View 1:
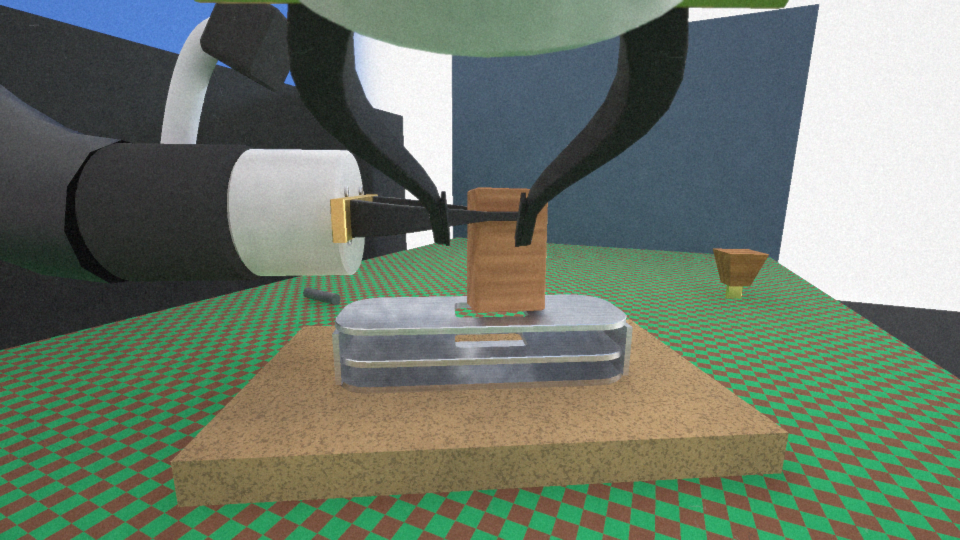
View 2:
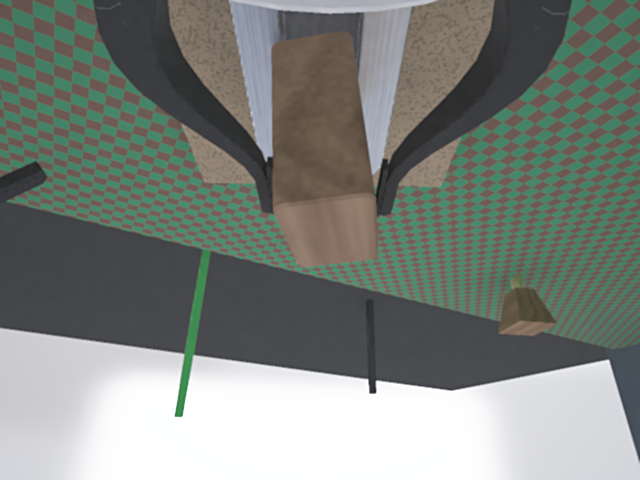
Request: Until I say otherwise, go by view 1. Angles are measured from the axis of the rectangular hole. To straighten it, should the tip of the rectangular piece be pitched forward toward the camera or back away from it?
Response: The tip should be pitched back away from the camera.

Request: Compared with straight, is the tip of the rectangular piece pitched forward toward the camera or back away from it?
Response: The tip is pitched forward toward the camera.

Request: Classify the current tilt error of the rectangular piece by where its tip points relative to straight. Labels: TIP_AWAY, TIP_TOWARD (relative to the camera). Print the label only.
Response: TIP_TOWARD

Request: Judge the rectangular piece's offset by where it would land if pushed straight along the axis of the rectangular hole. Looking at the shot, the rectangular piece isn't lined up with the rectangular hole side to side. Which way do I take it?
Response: Left

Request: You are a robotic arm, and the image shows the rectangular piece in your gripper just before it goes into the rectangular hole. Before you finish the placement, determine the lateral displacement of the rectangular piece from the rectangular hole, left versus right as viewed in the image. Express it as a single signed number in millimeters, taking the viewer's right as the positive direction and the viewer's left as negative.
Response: +8 mm

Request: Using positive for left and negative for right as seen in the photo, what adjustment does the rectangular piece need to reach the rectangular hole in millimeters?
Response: +8 mm
